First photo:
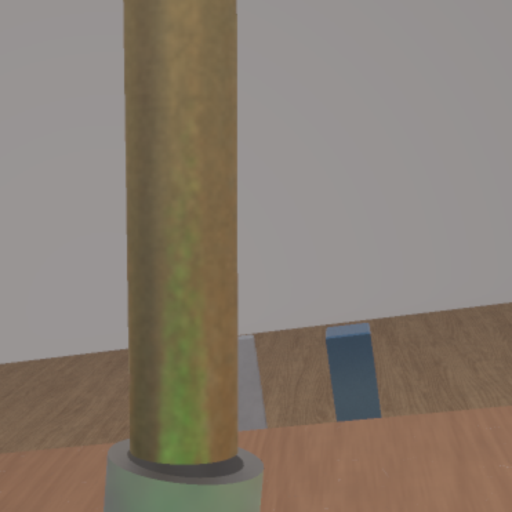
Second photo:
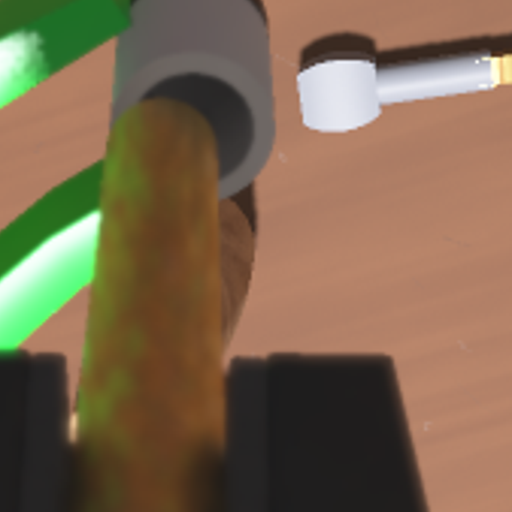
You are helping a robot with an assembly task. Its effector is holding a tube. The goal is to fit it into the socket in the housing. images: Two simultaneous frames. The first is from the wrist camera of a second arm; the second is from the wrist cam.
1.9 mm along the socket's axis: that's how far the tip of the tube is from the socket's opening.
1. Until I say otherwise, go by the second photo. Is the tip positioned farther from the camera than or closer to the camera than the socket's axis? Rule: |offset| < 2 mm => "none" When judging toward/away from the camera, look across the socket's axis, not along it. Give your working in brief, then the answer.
The second photo: tip at [161, 151], socket at [192, 130]
The first photo: tip at [183, 450], socket at [185, 458]
Let g be the gap along the axis, d the offset away from the second photo's camera, and s the offset to the right in the second photo
s ≈ -3.1 mm
In the second photo it looks 2.1 mm out along the axis: 0.45 g + 0.9 d + 0.02 s = 2.1
In the first photo it looks 0.8 mm out along the axis: 0.95 g - 0.14 d + 0.26 s = 0.8
Solving: g = 1.9 mm, d = 1.5 mm
Final answer: none
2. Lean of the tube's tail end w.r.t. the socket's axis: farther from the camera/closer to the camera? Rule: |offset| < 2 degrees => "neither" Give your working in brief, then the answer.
Tip at [161, 151]
50 mm back along its center line: [151, 391]
If it were straight, that would be at [151, 445]
The difference has a component of 51.6 px closer to the camera
At about 10.42 px/mm, that's 51.6 / 10.42 = 5.0 mm
Its tail end leans asin(5.0 / 50) = 6° that way, so its tip points farther from the camera
Final answer: closer
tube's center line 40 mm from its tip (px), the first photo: [180, 52]
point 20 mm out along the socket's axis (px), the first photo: [200, 272]
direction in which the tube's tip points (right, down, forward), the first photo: [0.02, 0.99, 0.10]
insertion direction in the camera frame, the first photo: [-0.07, 0.99, 0.16]
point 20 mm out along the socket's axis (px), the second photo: [192, 229]
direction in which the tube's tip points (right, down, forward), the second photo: [0.01, -0.56, 0.83]
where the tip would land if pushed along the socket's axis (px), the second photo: [161, 143]
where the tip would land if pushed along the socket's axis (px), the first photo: [182, 467]
